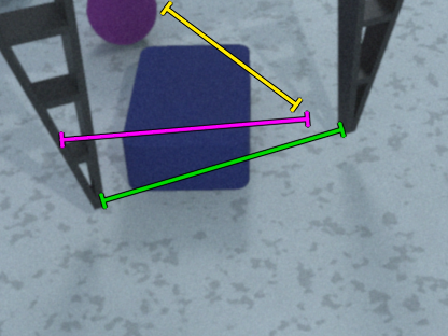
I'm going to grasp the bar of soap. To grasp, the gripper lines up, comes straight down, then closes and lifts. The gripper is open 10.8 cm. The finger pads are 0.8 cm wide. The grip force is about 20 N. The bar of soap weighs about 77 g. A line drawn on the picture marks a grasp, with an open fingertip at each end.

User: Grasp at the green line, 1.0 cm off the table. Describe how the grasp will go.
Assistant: It slips out as the fingers close.
